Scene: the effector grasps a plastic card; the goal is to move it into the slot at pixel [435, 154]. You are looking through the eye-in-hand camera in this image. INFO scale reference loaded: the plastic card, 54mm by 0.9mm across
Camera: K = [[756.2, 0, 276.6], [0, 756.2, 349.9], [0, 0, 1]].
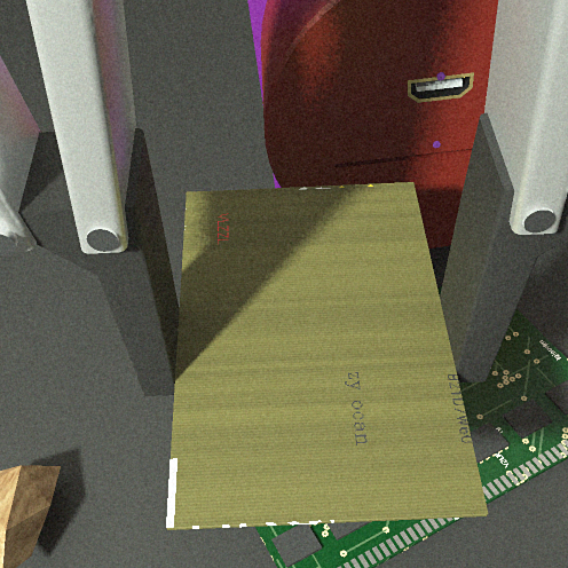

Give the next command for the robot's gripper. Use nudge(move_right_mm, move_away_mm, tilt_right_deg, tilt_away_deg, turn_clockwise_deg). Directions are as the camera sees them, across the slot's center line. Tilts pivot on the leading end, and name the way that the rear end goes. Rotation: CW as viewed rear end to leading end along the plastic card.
nudge(34.8, 18.7, 0, 0, -5)
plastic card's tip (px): (299, 188)
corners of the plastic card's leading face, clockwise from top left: (192, 191), (407, 181), (407, 184), (192, 194)
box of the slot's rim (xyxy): [338, 141, 535, 167]
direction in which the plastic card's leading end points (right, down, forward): [-0.03, -0.79, 0.62]
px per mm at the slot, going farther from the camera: 3.0
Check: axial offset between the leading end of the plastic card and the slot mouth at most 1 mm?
no
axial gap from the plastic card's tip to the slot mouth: 25 mm
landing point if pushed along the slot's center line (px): (294, 125)
